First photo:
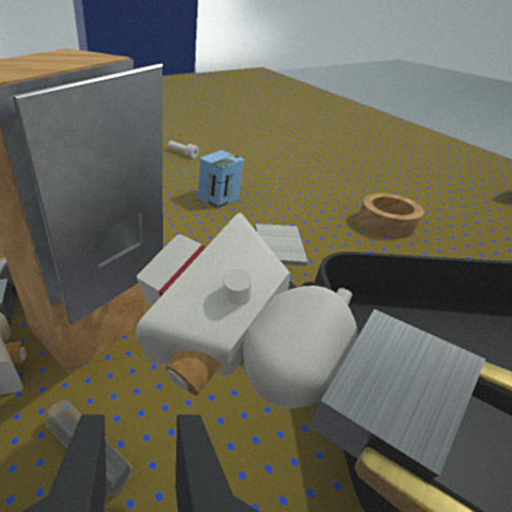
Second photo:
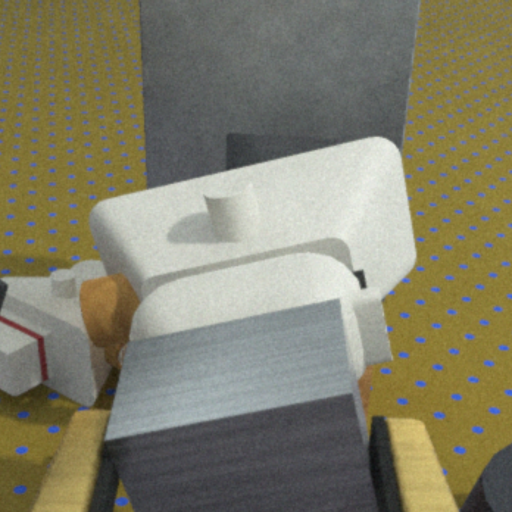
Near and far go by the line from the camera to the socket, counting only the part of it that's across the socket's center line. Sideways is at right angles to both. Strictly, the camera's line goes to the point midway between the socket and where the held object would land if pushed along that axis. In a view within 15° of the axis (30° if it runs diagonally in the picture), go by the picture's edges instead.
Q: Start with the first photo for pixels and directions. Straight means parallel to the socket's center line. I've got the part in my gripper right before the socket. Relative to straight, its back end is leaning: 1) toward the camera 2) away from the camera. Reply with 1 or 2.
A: 2

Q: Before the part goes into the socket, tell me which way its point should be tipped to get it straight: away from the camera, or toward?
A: Away

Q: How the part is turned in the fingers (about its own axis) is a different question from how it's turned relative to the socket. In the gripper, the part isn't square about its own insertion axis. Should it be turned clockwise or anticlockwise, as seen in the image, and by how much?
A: clockwise, 15°

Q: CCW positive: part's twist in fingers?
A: +15°

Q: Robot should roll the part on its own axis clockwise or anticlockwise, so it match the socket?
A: clockwise

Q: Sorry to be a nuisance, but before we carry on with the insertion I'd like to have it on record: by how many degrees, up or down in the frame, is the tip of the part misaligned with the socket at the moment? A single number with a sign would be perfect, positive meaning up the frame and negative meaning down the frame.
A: -3°

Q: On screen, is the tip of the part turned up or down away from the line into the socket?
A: down

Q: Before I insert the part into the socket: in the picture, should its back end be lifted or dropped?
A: Dropped

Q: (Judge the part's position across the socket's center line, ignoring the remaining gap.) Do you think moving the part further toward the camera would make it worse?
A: Yes
